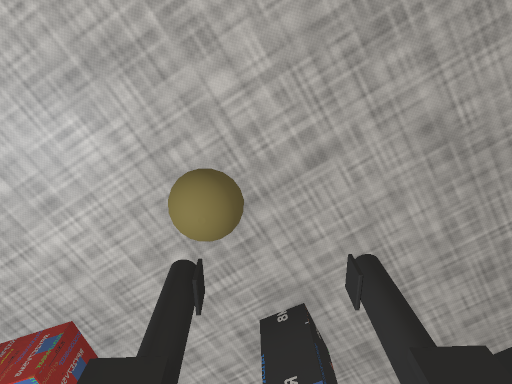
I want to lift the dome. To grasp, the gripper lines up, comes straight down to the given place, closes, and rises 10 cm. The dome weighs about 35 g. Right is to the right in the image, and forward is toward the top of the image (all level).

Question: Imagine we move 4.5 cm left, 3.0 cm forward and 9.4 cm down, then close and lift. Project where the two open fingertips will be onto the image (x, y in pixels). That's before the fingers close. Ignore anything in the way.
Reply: (154, 160) and (249, 157)

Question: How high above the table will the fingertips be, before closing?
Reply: 2.1 cm

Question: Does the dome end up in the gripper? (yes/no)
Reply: no

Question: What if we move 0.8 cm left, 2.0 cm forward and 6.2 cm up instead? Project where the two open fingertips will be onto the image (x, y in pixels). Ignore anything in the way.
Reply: (141, 348) and (385, 340)

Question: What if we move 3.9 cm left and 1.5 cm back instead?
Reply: (124, 301) and (263, 297)

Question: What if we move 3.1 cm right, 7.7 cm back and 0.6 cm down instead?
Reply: (267, 381) and (384, 377)

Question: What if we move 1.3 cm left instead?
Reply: (175, 275) and (317, 270)
